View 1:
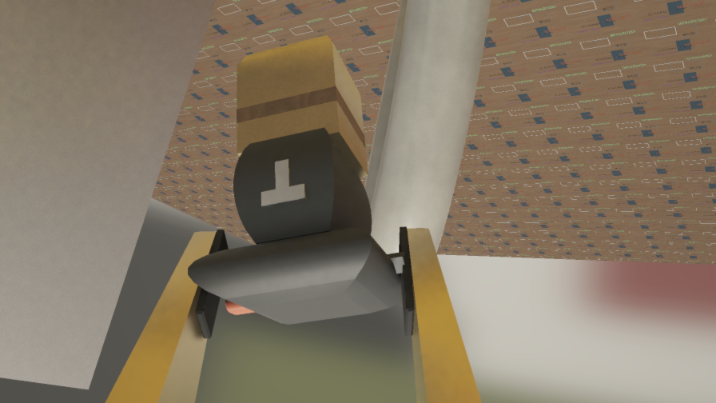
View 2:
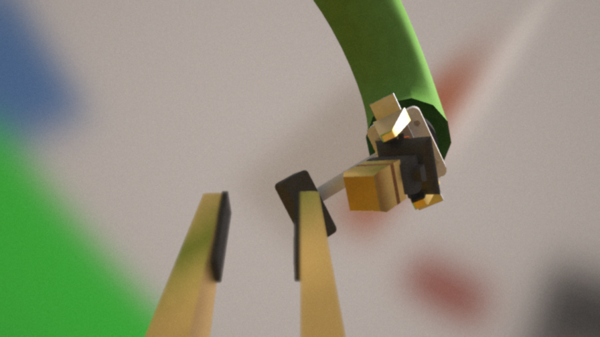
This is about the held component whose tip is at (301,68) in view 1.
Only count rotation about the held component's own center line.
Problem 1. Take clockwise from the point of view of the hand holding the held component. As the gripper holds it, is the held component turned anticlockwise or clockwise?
Anticlockwise

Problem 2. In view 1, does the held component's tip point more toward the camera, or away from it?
Away

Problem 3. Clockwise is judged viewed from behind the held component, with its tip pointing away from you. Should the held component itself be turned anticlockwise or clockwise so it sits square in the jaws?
Clockwise

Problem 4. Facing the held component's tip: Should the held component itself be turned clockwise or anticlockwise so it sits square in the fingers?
Anticlockwise

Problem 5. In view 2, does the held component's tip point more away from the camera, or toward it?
Toward
